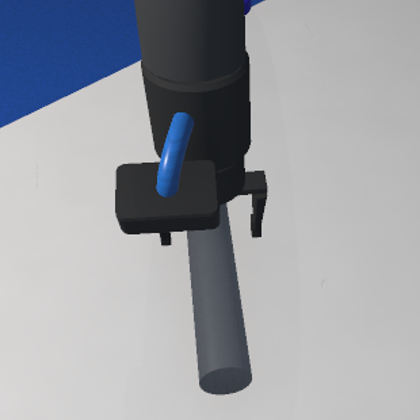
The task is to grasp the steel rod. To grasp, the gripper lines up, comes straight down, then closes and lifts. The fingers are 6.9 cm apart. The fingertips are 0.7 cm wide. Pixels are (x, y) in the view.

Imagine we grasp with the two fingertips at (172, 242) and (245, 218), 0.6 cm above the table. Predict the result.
It swings in the fingers, since they grip too far from its center of mass.
